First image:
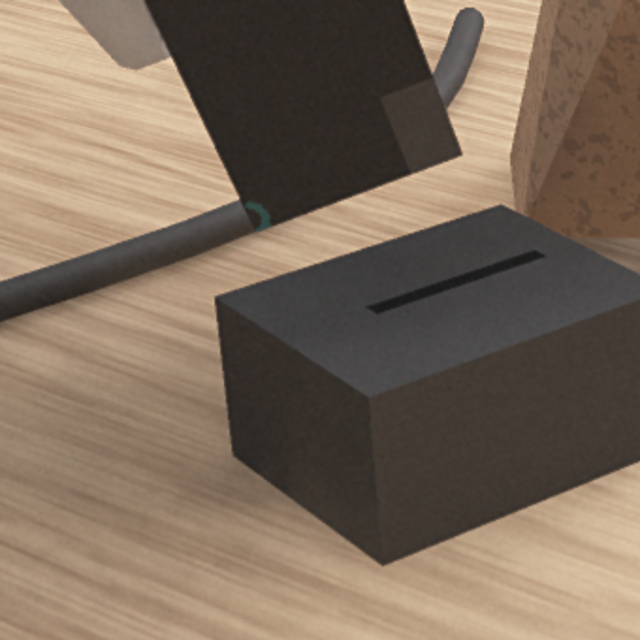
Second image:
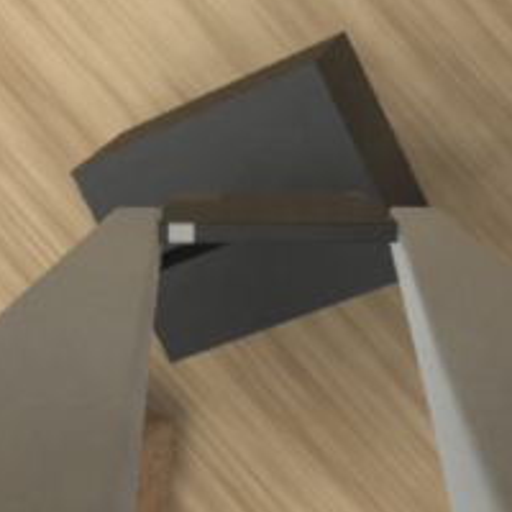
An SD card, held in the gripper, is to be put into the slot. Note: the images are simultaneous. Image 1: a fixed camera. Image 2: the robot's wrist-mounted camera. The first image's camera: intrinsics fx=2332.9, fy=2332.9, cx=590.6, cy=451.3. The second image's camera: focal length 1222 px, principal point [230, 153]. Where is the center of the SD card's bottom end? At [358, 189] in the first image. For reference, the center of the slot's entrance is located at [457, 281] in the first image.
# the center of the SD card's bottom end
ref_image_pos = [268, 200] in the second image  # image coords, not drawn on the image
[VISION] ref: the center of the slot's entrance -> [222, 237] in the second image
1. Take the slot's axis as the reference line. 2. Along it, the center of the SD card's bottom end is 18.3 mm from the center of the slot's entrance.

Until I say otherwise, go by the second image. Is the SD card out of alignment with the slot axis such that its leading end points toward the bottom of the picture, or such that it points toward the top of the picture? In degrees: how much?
down, 14°
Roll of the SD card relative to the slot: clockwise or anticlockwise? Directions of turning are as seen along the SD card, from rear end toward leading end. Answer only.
clockwise
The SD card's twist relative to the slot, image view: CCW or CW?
CW
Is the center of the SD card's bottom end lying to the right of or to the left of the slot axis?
right
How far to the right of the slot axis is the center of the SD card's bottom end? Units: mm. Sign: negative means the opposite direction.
+11.6
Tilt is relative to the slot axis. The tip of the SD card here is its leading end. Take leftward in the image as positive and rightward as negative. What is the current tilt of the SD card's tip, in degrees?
16°
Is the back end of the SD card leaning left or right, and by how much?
Right, 16°
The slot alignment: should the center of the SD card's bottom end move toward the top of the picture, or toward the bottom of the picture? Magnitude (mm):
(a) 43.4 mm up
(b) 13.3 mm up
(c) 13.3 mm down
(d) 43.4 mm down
c
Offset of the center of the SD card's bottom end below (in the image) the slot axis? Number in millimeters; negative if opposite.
-13.3
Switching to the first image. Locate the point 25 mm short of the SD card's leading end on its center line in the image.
[279, 5]
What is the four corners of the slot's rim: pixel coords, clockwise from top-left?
[365, 307], [534, 249], [547, 256], [377, 314]
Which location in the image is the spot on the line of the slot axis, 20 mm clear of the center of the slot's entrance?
[448, 121]
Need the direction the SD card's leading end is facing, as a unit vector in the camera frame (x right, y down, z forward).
[0.25, 0.66, 0.70]
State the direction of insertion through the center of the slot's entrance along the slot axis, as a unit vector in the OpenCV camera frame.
[0.03, 0.87, 0.49]
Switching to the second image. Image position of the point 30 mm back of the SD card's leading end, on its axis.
[277, 230]
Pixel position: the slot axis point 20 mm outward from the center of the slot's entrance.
[178, 292]
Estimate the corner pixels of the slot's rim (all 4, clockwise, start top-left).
[149, 257], [291, 200], [299, 216], [157, 272]
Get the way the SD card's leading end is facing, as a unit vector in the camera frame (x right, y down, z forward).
[0.00, -0.06, 1.00]
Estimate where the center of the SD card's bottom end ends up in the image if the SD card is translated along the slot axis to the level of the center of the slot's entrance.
[301, 157]
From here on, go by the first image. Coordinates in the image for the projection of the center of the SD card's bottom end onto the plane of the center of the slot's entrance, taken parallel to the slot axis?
[370, 340]
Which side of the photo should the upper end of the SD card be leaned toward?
The right.
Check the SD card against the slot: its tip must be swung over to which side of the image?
Left
